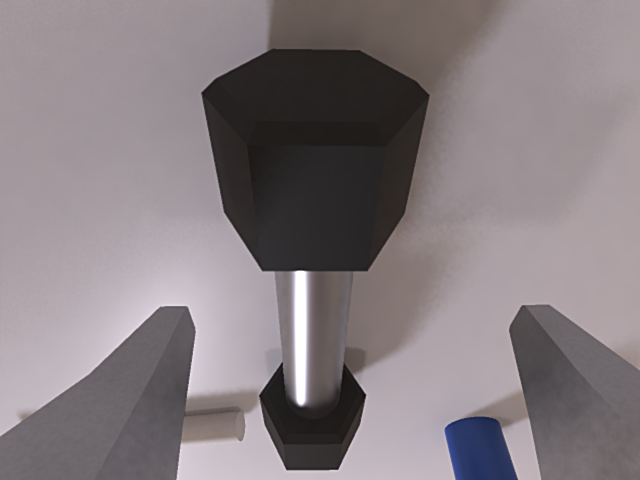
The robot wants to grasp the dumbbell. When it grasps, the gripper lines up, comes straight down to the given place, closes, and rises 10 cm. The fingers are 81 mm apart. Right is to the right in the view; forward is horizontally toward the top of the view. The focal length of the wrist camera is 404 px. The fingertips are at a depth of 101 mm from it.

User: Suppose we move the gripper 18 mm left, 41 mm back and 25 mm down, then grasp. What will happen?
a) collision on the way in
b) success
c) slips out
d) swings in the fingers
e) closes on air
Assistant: b

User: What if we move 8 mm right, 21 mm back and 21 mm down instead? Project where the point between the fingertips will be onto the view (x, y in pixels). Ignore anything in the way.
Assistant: [370, 300]

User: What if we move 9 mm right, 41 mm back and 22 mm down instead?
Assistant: [366, 333]

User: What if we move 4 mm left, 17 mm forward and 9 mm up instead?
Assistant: [345, 302]

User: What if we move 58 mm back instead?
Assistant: [344, 414]

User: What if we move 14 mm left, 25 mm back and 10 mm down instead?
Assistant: [303, 338]
